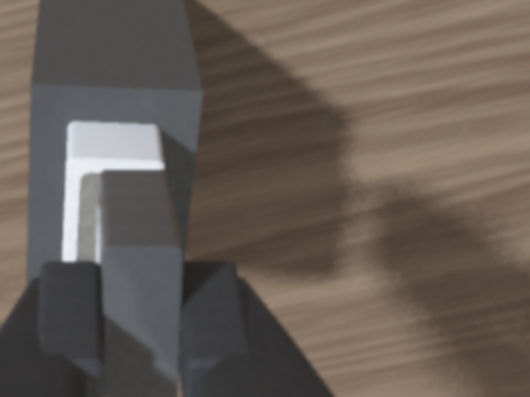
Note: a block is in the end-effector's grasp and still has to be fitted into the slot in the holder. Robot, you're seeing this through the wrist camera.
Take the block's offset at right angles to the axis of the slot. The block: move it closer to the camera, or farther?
Farther
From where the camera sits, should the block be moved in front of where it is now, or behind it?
behind
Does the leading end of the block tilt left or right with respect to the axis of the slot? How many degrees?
left, 0.8°
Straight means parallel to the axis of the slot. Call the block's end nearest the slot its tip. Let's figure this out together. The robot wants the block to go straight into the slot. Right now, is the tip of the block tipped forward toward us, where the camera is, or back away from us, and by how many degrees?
Back away from us, 8.2 degrees.
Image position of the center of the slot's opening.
(111, 234)
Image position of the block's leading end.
(132, 237)
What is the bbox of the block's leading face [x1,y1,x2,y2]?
[99, 168, 166, 303]
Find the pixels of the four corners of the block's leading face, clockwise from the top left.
(99, 168), (166, 168), (163, 303), (99, 303)
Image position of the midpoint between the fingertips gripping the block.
(137, 290)
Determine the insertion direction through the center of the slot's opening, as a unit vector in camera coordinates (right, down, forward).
[0.00, -0.50, 0.87]
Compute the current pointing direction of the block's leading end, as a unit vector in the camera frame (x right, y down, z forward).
[-0.01, -0.37, 0.93]
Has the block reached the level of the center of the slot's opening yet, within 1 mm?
no
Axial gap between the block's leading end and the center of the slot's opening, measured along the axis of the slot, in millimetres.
13.7 mm
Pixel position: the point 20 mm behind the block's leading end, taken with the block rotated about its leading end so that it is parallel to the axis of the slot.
(139, 349)
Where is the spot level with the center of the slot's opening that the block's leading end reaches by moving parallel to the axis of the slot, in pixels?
(128, 177)
